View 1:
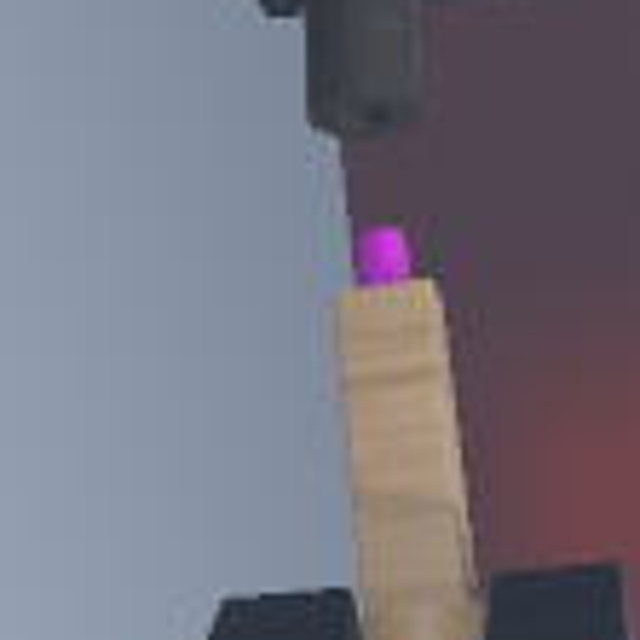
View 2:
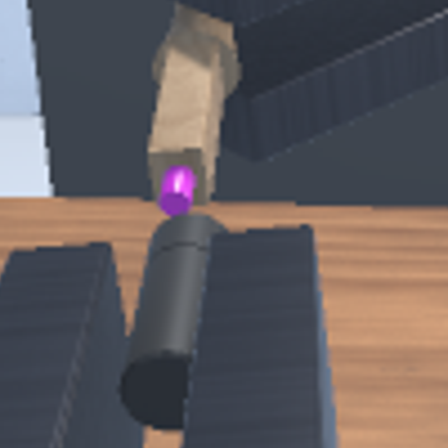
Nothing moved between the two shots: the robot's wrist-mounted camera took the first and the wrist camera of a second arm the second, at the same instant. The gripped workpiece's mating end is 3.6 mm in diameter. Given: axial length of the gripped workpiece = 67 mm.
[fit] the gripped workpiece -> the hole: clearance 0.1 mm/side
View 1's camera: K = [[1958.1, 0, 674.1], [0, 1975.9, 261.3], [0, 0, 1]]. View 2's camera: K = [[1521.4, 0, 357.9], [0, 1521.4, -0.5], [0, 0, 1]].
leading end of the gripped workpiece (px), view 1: (381,235)
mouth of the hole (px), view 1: (365,117)
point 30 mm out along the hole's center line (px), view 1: (380,495)
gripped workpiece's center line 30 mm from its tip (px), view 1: (422,618)
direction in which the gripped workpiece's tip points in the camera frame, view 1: [-0.15, -0.94, 0.31]
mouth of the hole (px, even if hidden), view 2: (192,249)
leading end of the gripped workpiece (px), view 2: (175,204)
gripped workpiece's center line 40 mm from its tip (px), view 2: (202,33)
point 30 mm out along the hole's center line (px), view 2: (213,116)
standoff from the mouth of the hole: 9 mm
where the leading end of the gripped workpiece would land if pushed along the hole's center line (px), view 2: (166,248)
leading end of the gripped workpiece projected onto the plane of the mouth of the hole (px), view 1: (376,129)
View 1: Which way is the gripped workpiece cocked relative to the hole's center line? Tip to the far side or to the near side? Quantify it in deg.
far side, 0.7°
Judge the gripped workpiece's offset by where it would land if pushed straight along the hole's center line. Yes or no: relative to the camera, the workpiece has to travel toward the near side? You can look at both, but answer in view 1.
Yes
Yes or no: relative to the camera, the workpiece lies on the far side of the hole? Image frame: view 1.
Yes
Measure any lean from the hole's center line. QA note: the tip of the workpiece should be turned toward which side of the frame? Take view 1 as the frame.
Right
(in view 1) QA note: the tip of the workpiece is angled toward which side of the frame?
Left
